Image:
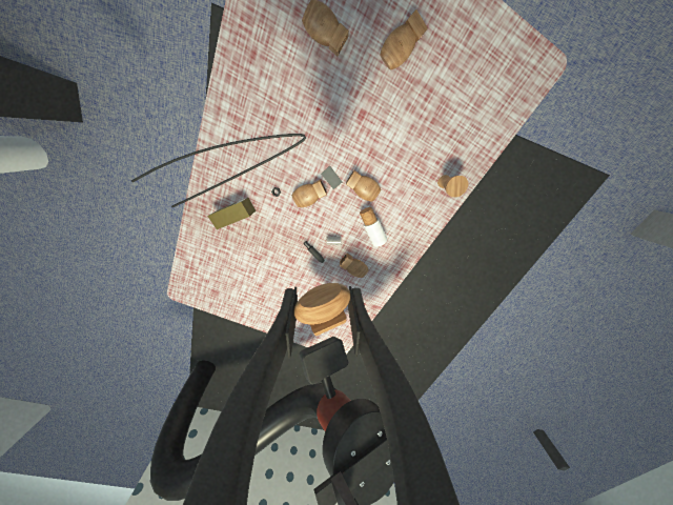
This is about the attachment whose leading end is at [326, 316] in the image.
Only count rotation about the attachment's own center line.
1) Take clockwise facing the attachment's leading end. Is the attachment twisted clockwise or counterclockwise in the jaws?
Clockwise
